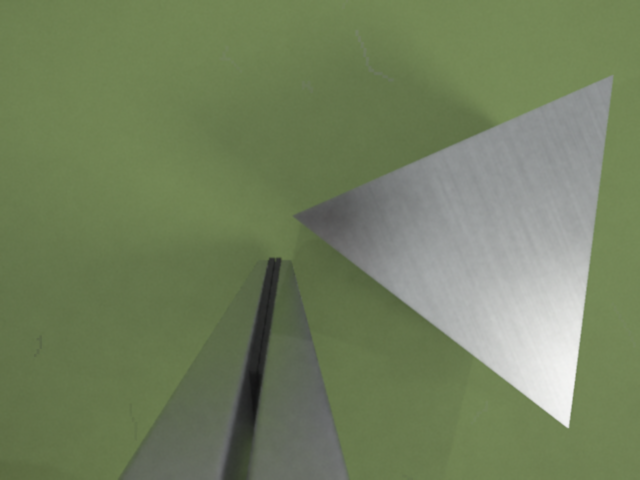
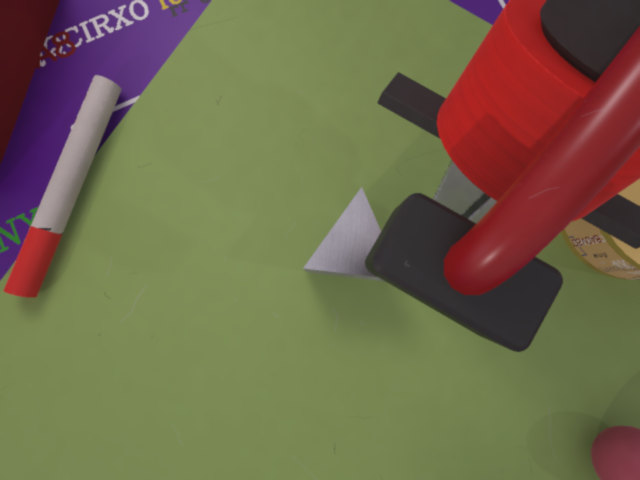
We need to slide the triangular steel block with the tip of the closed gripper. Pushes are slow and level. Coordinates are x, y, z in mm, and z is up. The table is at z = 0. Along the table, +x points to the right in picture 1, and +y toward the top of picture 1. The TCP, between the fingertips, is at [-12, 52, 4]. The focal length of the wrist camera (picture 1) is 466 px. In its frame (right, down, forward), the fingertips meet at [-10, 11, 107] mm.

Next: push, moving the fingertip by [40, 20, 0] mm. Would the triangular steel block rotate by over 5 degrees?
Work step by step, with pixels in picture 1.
The push goes from [276, 287] to [452, 200].
In picture 1, it goes mostly right.
The center of mass is at [451, 234]. Projected to the push's height, it's at [431, 231].
The push's line passes above the center of mass.
Pushing right, above the center of mass, turns it clockwise.
Answer: Yes
